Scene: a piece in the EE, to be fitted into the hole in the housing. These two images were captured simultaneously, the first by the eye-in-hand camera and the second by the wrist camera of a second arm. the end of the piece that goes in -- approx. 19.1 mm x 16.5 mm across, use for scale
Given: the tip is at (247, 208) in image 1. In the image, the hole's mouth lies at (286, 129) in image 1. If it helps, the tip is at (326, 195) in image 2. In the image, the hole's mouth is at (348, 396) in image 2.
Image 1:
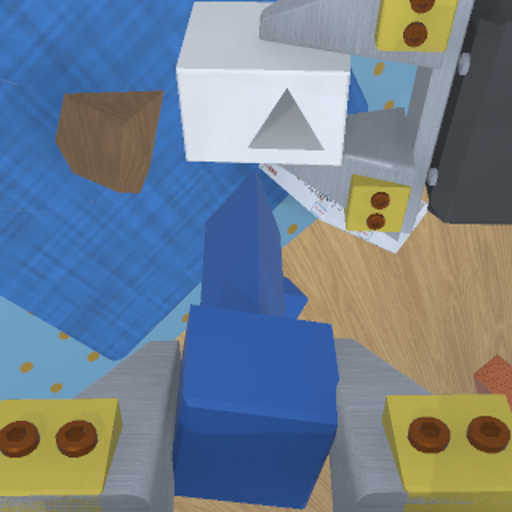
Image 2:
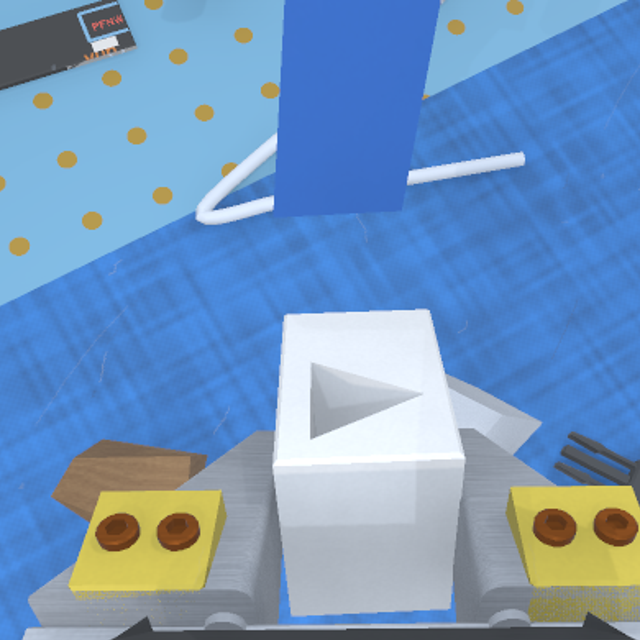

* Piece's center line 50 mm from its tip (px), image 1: (248, 345)
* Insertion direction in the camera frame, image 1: [0.10, -0.80, 0.60]
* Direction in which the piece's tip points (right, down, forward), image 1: [0.00, -0.70, 0.71]
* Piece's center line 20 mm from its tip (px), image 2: (343, 44)
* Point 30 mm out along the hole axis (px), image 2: (342, 217)
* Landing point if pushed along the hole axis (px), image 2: (334, 370)
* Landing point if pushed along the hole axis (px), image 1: (257, 135)
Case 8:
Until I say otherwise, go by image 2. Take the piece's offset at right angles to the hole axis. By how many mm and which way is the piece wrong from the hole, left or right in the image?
2.1 mm left
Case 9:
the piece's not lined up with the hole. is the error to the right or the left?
to the left
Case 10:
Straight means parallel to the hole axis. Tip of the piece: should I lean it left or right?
Right.
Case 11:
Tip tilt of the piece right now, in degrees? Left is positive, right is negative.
+8°
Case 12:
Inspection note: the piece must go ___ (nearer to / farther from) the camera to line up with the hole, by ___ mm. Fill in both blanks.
Nearer to, 7.9 mm
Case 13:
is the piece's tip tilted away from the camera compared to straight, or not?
yes
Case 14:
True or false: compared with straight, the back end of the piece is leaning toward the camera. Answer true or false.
true
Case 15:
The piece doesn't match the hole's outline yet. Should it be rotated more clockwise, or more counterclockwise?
It should be rotated more counterclockwise.
